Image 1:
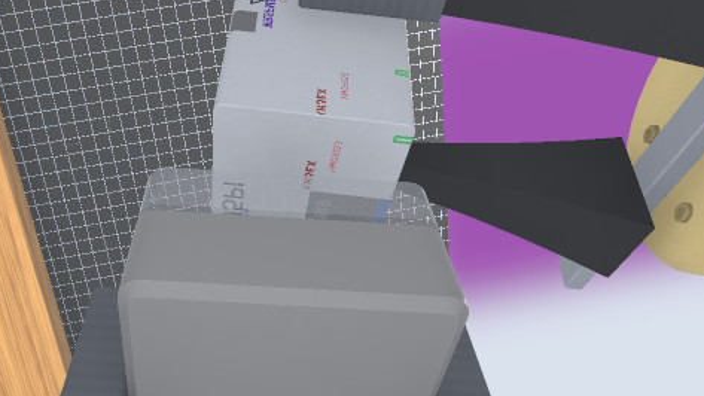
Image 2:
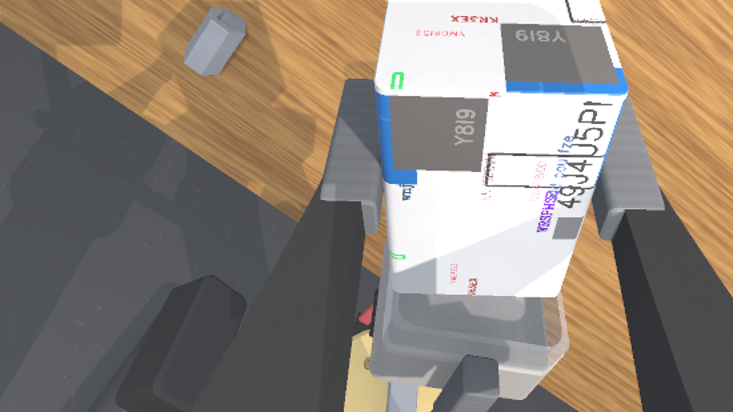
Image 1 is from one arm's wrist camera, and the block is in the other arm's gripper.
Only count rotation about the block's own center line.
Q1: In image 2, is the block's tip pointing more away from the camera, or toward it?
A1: away
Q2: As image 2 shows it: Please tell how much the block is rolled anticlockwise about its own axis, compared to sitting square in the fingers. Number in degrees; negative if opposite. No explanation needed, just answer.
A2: 0.0
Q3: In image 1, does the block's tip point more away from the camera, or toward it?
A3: toward
